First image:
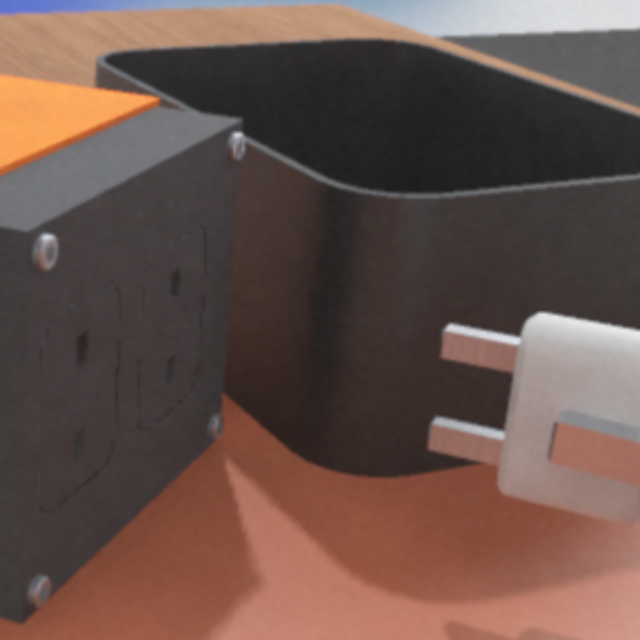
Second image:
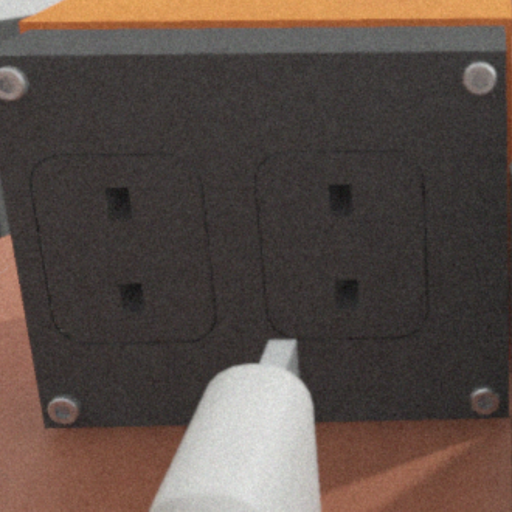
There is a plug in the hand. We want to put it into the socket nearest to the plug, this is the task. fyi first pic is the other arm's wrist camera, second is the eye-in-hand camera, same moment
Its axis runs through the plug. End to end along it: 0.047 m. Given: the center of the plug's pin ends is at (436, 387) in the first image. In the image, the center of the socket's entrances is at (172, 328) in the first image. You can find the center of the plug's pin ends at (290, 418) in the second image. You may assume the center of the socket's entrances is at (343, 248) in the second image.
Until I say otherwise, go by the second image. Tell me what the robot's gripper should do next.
It's lined up and straight, so slide it straight in.

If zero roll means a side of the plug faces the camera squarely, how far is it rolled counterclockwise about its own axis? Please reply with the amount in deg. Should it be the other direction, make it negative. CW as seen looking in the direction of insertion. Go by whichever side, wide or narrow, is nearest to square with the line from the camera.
19
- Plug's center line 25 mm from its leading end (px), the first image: (553, 412)
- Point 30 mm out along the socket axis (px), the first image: (292, 354)
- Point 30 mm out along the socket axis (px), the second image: (322, 315)
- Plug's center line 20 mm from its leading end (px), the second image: (264, 501)
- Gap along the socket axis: 63 mm
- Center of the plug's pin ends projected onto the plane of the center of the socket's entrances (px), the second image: (343, 249)
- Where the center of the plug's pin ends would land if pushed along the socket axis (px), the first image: (172, 329)
